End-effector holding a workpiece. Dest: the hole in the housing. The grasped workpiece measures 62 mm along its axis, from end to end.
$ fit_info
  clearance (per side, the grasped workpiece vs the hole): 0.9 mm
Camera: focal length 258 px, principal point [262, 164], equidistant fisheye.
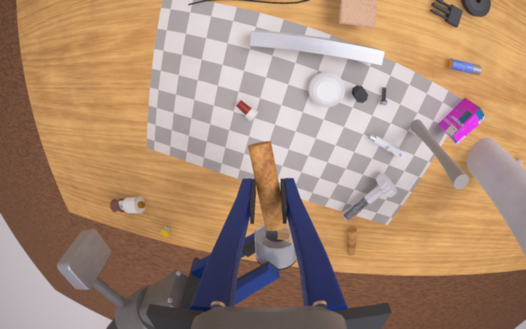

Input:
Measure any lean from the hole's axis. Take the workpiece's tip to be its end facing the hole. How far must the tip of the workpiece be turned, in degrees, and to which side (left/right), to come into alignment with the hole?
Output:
11 degrees, left

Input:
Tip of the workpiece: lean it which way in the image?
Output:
Left

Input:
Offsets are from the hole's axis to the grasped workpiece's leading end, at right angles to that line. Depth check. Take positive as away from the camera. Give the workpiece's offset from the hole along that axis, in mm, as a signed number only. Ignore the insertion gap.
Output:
+3.1

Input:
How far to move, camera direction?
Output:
3.1 mm toward the camera.

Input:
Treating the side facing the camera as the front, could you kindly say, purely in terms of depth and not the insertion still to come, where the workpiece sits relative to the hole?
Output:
Behind it

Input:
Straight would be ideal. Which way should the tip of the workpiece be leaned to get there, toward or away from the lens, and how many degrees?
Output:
Away from the lens, 14°

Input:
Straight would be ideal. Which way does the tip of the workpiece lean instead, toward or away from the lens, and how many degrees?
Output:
Toward the lens, 14°

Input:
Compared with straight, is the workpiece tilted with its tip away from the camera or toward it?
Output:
It's tilted with its tip toward the camera.
